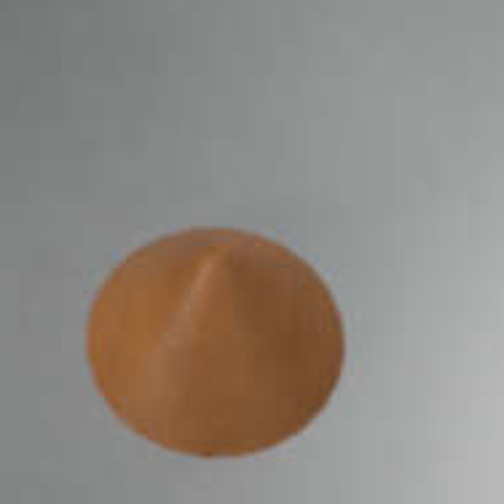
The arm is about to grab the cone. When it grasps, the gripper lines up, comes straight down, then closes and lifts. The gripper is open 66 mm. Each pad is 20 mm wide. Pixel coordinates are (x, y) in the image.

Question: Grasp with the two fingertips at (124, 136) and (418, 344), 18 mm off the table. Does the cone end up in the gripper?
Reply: No
